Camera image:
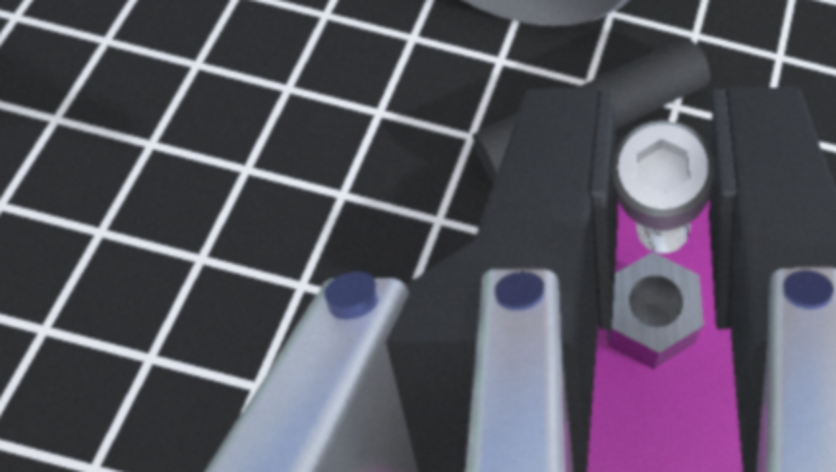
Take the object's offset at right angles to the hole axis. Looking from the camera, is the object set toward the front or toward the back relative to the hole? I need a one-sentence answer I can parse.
It is set toward the back.
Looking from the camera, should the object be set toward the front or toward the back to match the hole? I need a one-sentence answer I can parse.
It should be set toward the front.
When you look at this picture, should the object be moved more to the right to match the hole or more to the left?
right
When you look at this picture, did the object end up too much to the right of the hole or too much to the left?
left
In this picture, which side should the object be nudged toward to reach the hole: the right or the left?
It should be nudged toward the right.
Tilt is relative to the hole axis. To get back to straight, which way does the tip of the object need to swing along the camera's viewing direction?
Toward the camera
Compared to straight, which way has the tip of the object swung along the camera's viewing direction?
Away from the camera
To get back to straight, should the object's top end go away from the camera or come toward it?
Away
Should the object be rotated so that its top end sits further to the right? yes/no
yes
